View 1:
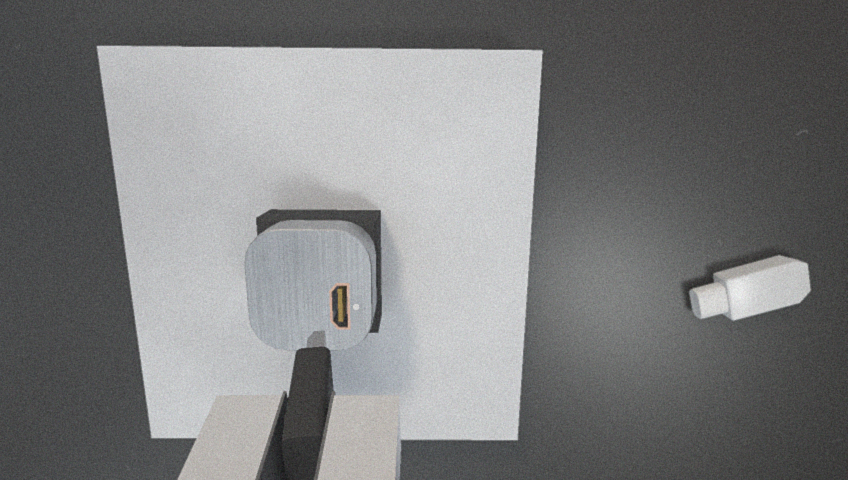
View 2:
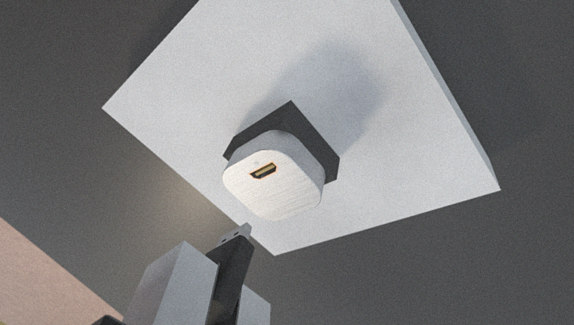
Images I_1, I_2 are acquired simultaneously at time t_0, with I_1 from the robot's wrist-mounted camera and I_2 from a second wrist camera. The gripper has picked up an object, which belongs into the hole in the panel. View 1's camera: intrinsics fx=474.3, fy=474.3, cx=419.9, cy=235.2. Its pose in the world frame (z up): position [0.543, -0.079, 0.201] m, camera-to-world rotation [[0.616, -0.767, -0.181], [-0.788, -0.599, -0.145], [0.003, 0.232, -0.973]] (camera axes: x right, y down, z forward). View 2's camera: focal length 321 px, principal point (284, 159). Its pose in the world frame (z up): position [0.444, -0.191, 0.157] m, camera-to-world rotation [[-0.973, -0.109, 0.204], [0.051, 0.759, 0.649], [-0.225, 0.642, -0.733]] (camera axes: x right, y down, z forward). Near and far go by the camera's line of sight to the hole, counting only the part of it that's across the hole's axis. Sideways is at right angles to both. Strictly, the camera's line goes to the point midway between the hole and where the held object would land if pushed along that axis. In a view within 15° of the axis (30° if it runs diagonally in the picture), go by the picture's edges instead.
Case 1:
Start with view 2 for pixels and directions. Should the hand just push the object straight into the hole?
No. Swing the object's tail end 14° away from the viewer, pivoting on its tip. Shift the object 0.0008 m toward the viewer. Then guide it straight in.
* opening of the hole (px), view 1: (339, 306)
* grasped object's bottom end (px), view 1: (318, 353)
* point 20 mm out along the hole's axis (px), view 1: (328, 333)
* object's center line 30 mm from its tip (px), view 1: (308, 450)
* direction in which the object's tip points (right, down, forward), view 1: [-0.13, -0.42, 0.90]
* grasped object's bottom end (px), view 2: (237, 233)
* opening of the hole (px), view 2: (264, 171)
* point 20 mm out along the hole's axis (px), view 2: (250, 205)
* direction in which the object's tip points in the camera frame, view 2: [0.15, -0.46, 0.87]
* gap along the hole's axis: 0.0337 m
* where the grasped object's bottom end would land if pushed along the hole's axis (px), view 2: (262, 172)
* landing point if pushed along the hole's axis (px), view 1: (339, 303)
